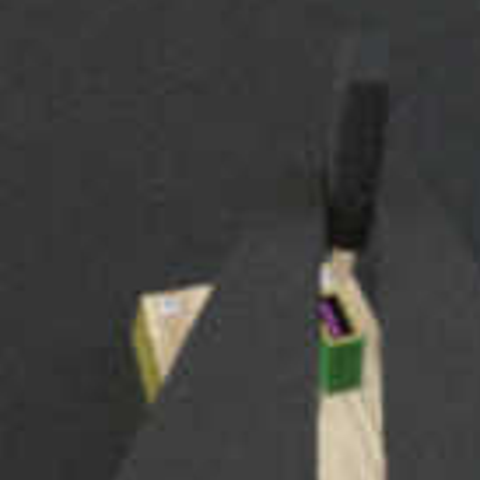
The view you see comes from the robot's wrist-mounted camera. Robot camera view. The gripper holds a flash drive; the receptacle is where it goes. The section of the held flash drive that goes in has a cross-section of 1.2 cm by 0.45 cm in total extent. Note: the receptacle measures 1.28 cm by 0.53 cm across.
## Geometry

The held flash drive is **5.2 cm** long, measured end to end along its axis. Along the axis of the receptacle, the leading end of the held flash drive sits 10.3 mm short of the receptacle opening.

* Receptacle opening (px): [334, 315]

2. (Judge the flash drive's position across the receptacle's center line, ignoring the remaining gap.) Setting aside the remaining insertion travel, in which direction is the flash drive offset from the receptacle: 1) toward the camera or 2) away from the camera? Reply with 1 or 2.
2

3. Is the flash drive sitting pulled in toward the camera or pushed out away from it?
Pushed out away from the camera, 6 mm.
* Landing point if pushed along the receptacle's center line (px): [338, 295]
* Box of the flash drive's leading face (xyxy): [327, 237, 350, 282]
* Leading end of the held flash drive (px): [339, 259]

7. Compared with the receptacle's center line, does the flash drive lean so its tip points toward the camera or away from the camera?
Away
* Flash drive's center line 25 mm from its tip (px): [351, 170]

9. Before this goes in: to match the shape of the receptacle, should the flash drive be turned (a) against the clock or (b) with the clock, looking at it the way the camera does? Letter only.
a

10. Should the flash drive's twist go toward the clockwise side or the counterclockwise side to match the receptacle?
counterclockwise
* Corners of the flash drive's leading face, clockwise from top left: [328, 237], [350, 239], [350, 282], [327, 281]

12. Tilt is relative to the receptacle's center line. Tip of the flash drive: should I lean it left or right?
Right.

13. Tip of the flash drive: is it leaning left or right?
Left.
